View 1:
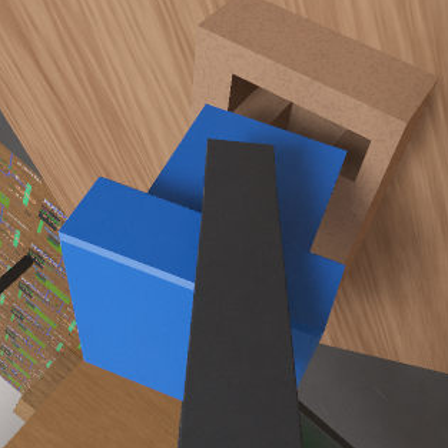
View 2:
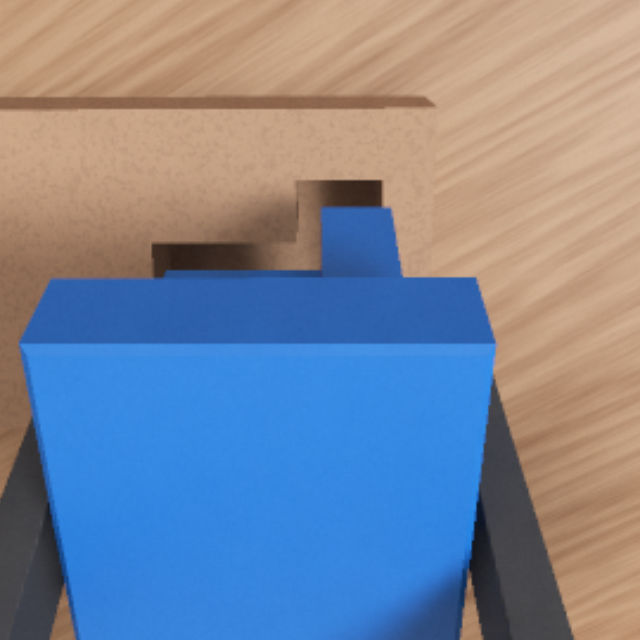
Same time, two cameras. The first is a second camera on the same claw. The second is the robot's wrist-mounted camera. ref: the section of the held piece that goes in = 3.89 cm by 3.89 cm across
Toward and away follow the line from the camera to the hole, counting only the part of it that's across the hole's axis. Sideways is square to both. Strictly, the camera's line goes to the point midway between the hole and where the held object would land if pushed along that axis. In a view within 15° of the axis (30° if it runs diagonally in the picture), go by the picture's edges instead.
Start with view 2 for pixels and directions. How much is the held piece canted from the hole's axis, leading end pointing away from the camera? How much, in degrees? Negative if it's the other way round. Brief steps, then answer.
Leading end at (277, 309)
50 mm back along its center line: (265, 483)
If it were straight, that would be at (263, 420)
The difference has a component of 64.9 px away from the camera
At about 6.72 px/mm, that's 64.9 / 6.72 = 9.7 mm
Its tail end leans asin(9.7 / 50) = 11° that way, so its leading end points towards the camera
Answer: -11

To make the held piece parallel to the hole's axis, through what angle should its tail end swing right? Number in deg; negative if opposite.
-2

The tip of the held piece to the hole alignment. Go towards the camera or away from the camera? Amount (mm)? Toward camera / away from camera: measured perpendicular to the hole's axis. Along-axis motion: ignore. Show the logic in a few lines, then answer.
View 2: leading end at (277, 309), hole at (266, 294)
View 1: leading end at (263, 179), hole at (285, 163)
Let g be the gap along the axis, d the offset away from view 2's camera, and s the offset to the right in view 2
s ≈ 2.4 mm
In view 2 it looks 2.3 mm out along the axis: 0.28 g + 0.96 d - 0.02 s = 2.3
In view 1 it looks 7.4 mm out along the axis: 0.72 g - 0.12 d - 0.68 s = 7.4
Solving: g = 12.4 mm, d = -1.2 mm
Answer: away, 1.2 mm
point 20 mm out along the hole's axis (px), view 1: (251, 202)
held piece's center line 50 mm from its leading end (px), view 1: (195, 317)
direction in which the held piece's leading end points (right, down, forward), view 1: [0.35, -0.73, 0.60]
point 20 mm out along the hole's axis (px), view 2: (261, 326)
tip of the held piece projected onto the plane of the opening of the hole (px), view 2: (280, 290)
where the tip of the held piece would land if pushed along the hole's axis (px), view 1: (284, 155)
